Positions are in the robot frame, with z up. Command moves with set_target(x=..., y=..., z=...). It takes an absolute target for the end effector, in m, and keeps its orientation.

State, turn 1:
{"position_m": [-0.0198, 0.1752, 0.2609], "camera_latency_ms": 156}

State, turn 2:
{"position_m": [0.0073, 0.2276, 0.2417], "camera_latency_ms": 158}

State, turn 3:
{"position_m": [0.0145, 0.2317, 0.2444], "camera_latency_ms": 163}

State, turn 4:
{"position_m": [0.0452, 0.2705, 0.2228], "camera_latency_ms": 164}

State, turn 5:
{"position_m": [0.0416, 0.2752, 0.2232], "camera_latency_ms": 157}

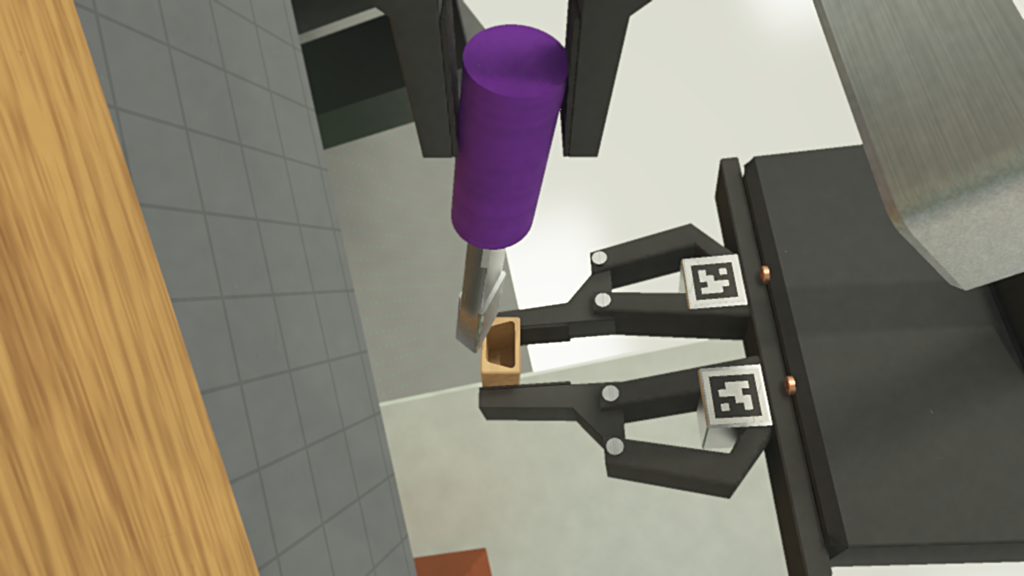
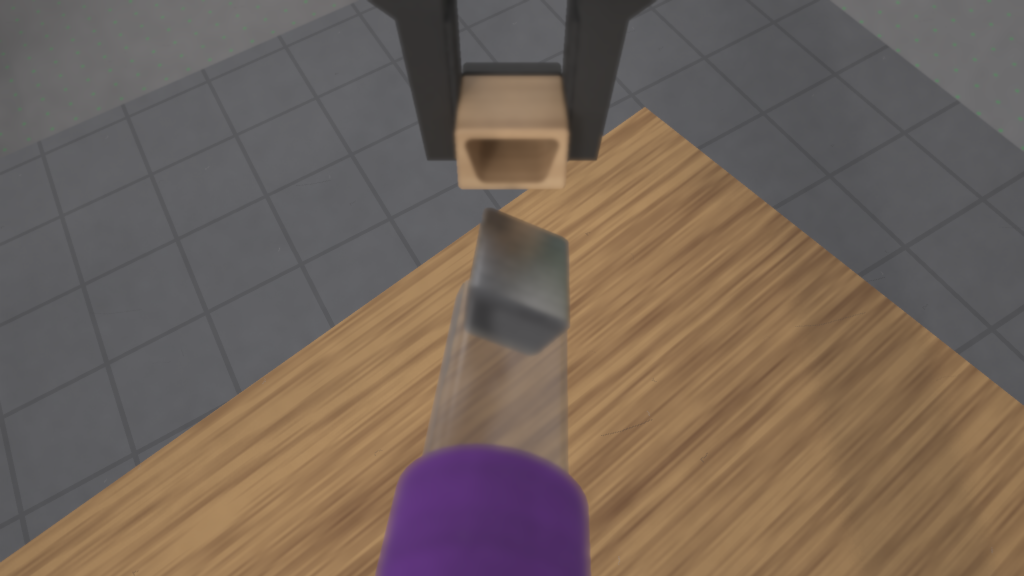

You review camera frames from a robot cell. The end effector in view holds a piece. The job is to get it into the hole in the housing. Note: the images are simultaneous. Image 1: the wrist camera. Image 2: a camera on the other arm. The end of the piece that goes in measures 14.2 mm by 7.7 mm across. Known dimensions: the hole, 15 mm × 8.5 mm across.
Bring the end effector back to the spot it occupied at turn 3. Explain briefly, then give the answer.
Now at [0.0416, 0.2752, 0.2232]
Move by [-0.0271, -0.0435, 0.0212]
x: 0.0416 - 0.0271 = 0.0145
y: 0.2752 - 0.0435 = 0.2317
z: 0.2232 + 0.0212 = 0.2444
=> set_target(x=0.0145, y=0.2317, z=0.2444)
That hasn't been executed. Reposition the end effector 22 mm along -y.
set_target(x=0.0416, y=0.2532, z=0.2232)
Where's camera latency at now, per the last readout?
157 ms
